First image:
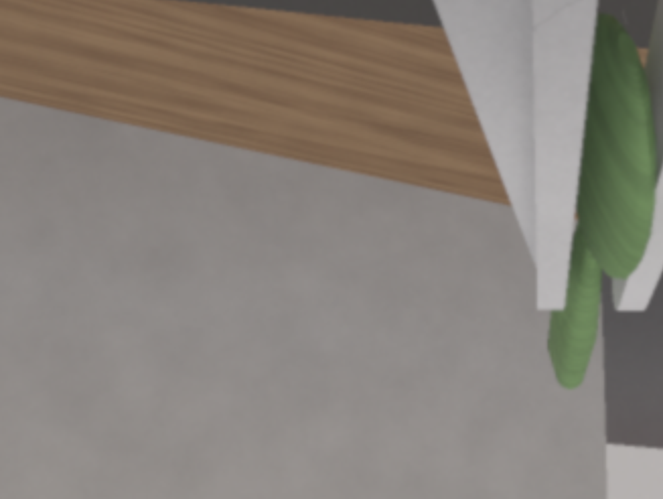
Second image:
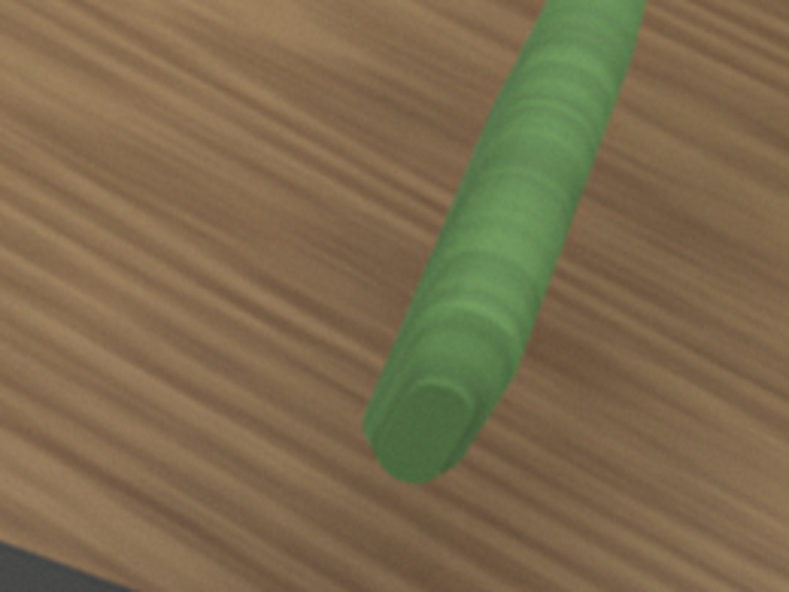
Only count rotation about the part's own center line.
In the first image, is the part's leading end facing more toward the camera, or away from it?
away
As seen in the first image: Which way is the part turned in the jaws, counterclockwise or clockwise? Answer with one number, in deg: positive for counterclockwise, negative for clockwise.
16
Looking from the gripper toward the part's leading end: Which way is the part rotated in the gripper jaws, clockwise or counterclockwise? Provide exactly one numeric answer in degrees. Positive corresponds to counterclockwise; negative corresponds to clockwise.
16
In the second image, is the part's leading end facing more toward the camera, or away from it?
toward
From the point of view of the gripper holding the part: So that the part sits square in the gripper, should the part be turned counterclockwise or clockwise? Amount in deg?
16 deg clockwise
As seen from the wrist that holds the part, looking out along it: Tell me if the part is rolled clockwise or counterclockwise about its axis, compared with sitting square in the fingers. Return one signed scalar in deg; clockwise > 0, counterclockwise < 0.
-16
